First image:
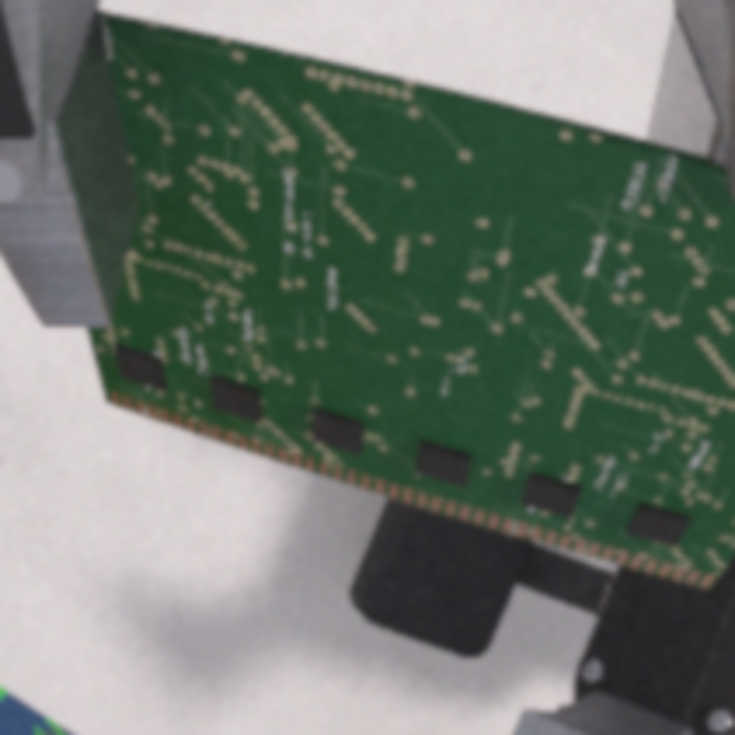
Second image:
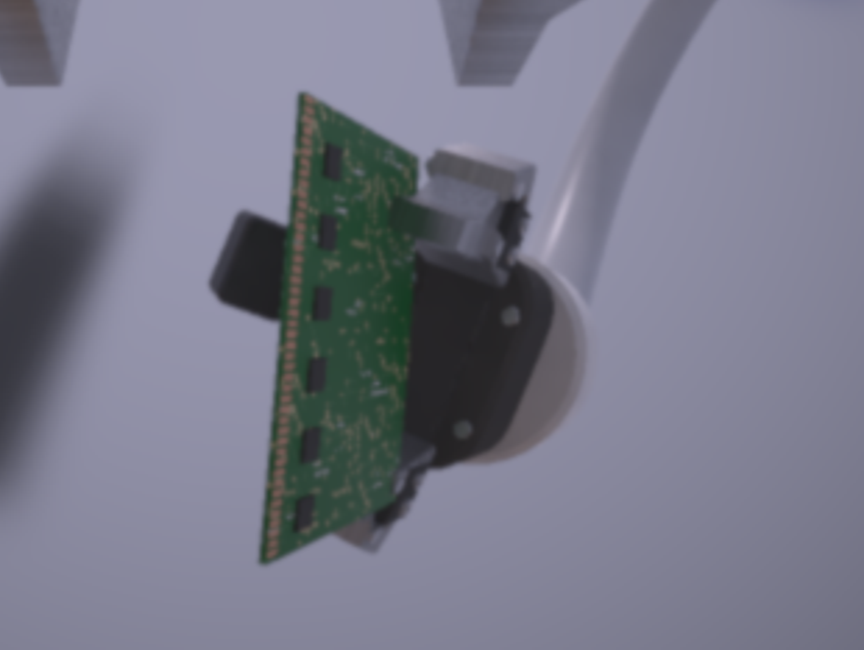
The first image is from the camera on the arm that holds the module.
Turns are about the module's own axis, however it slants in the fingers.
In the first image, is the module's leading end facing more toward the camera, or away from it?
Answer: Away

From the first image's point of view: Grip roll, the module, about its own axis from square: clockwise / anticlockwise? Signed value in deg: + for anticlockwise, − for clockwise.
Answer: -18

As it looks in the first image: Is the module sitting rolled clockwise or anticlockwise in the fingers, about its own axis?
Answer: Clockwise
